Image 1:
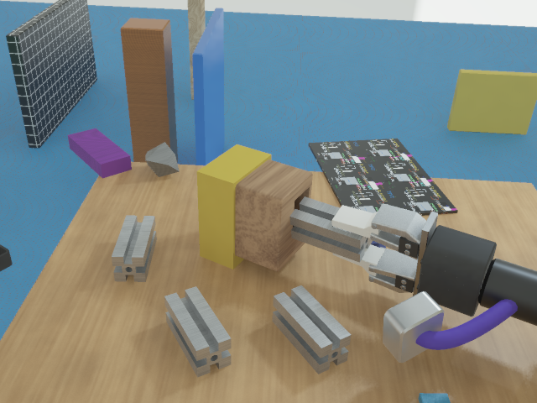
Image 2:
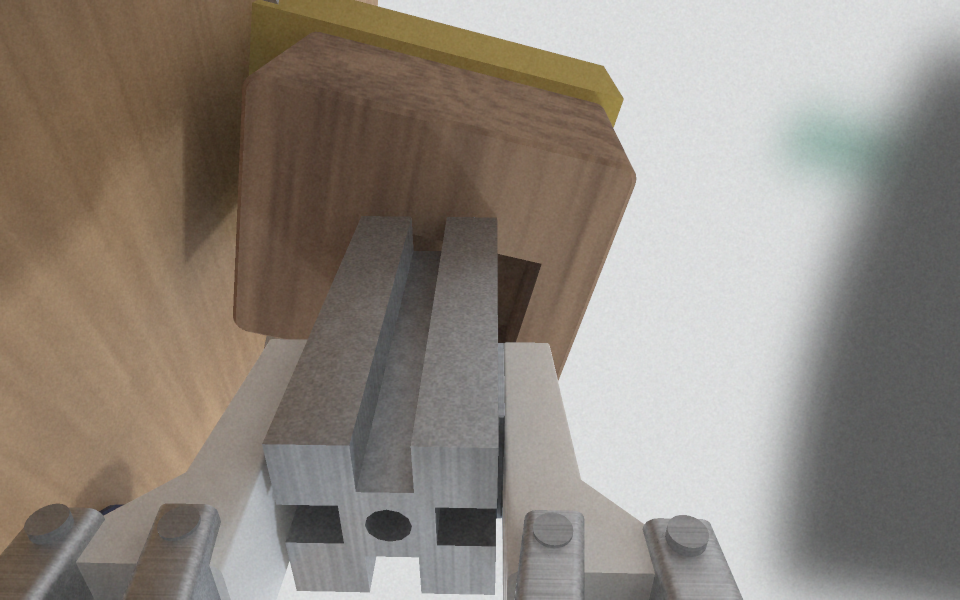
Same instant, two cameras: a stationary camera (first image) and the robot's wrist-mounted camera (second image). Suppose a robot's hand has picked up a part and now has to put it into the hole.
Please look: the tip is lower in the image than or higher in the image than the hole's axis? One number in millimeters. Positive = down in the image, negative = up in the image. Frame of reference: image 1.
+10
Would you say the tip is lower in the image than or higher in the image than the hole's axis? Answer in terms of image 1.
lower
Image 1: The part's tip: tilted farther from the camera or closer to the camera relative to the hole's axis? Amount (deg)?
farther, 1°
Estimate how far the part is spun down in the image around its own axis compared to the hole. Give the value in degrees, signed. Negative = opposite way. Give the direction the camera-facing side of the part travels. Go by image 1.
+13
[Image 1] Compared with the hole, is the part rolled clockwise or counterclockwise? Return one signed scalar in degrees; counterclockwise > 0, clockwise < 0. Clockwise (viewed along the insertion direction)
+13
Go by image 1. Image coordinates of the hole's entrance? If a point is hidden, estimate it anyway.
[301, 207]
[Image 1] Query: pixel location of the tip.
[298, 217]
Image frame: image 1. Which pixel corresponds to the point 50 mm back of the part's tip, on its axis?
[345, 233]
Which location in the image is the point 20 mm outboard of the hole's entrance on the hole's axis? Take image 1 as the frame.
[319, 213]
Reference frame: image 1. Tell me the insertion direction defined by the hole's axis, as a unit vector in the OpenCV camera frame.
[-0.87, -0.30, 0.40]
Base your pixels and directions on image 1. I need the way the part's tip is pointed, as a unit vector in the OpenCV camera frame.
[-0.86, -0.30, 0.41]
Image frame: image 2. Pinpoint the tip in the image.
[431, 276]
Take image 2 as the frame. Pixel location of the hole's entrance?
[460, 305]
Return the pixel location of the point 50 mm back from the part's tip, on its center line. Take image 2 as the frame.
[406, 420]
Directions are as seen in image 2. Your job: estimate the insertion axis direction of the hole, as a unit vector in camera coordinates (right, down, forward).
[0.03, -0.53, 0.84]
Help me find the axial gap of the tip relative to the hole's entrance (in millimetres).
0 mm
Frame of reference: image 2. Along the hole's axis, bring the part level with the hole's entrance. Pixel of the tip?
[431, 275]
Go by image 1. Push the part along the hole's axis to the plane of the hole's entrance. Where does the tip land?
[297, 217]
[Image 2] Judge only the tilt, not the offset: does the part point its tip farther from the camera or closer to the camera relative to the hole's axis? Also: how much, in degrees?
farther, 1°
